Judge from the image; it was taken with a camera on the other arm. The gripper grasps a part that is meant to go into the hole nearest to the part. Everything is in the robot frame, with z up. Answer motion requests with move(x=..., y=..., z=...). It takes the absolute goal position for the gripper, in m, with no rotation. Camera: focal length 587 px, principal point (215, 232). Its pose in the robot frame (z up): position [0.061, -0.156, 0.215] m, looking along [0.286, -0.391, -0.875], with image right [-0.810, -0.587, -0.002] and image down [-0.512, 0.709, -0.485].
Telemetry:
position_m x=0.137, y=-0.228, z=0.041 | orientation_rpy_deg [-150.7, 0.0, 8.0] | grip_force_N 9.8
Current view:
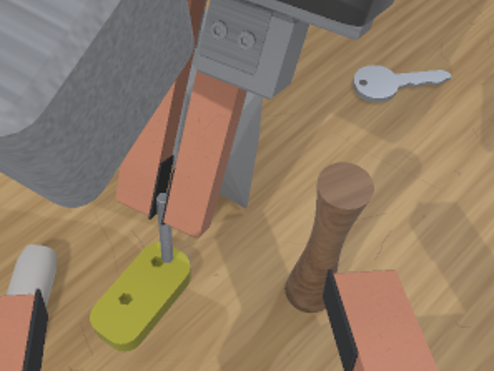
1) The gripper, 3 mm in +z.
move(x=0.137, y=-0.228, z=0.044)

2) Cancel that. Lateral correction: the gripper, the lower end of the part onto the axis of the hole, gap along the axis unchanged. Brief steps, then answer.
Now at x=0.137, y=-0.228, z=0.041
Move by x=0.003, y=0.003, z=0.000
x: 0.137 + 0.003 = 0.140
y: -0.228 + 0.003 = -0.225
z: 0.041 + 0.000 = 0.041
Answer: move(x=0.140, y=-0.225, z=0.041)
